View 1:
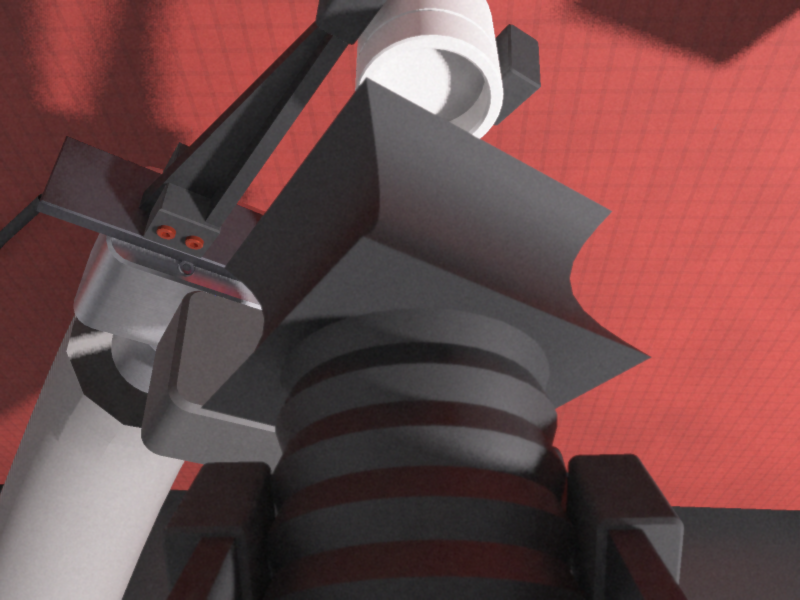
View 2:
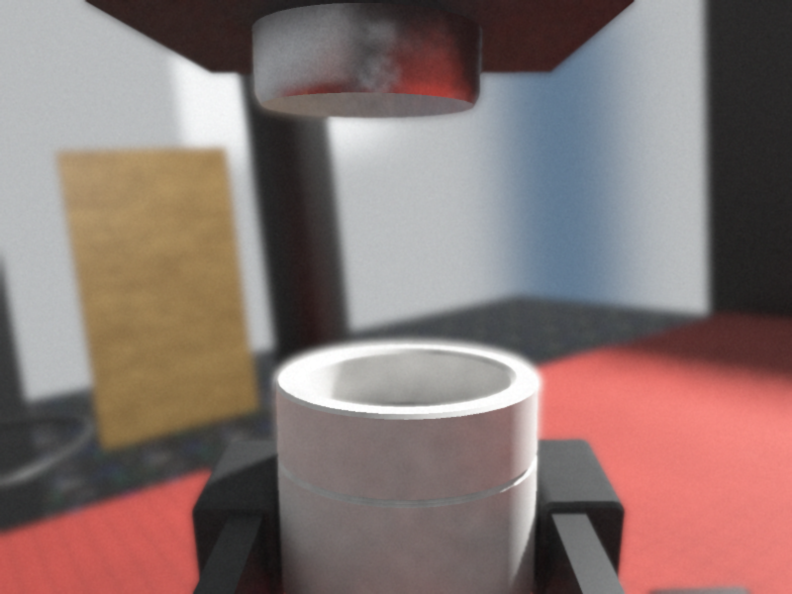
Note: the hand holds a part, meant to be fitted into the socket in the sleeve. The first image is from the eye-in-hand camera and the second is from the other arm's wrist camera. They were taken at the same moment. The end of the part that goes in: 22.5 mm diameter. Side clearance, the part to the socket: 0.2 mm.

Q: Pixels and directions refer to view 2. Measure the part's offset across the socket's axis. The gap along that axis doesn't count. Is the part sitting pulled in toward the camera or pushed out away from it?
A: Pulled in toward the camera, 2 mm.

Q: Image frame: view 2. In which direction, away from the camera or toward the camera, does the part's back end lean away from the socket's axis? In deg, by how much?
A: 0°

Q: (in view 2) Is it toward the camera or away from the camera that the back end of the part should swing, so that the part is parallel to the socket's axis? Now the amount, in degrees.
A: 0°

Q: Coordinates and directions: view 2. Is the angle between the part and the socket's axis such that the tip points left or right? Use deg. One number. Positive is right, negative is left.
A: -1
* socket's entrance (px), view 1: (428,102)
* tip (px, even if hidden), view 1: (408,209)
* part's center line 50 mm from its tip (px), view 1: (418,499)
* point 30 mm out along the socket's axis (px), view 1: (434,217)
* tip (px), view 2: (368,107)
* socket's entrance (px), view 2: (406,372)
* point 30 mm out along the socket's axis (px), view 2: (404,91)
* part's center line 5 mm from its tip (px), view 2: (368,55)
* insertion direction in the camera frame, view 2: [0.01, 0.99, 0.16]
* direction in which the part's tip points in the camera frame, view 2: [0.00, 0.99, 0.16]
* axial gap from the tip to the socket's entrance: 28 mm
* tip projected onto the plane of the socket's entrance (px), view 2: (372,378)
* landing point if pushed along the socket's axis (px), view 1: (406,102)

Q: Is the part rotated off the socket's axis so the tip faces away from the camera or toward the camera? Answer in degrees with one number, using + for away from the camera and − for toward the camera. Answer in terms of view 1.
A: 0

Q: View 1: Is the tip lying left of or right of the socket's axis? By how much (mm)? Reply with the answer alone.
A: left, 4 mm

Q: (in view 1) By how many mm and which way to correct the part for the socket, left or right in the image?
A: 4 mm right
